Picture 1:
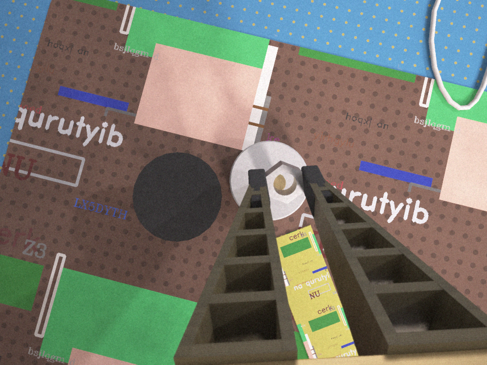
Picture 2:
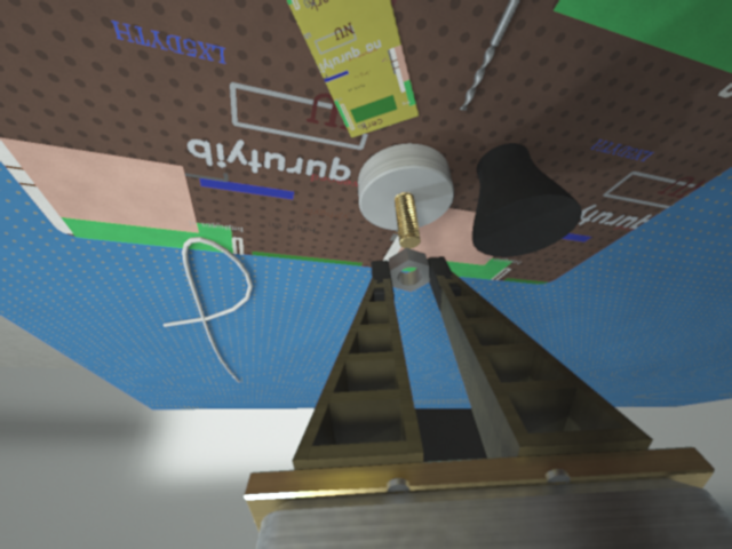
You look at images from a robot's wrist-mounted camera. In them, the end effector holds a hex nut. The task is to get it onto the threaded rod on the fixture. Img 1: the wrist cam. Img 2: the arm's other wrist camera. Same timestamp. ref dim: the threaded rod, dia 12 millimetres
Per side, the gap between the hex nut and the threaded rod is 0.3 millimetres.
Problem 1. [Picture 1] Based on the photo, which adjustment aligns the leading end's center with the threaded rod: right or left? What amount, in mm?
2.5 mm left
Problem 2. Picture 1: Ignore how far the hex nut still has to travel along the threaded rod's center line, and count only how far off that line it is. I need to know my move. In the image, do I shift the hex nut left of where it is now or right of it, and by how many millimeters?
Left of it, 2.5 mm
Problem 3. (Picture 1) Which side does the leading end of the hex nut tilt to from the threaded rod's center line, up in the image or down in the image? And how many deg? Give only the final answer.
19° up
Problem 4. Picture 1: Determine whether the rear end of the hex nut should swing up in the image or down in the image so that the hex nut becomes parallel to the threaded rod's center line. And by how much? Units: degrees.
19° up
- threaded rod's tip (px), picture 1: [276, 182]
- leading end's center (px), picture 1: [282, 179]
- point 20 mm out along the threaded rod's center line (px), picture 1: [279, 180]
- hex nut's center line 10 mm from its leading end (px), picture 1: [285, 184]
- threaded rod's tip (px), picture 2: [409, 243]
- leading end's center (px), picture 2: [407, 263]
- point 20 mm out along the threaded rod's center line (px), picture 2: [414, 275]
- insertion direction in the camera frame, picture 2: [-0.04, -0.87, 0.49]
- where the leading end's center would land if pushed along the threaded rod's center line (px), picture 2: [405, 244]
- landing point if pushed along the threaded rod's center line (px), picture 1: [280, 180]
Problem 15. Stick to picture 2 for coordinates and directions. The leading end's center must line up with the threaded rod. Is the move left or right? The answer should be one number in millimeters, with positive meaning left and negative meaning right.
-2.7
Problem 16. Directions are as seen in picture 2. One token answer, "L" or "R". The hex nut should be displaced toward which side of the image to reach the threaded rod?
R
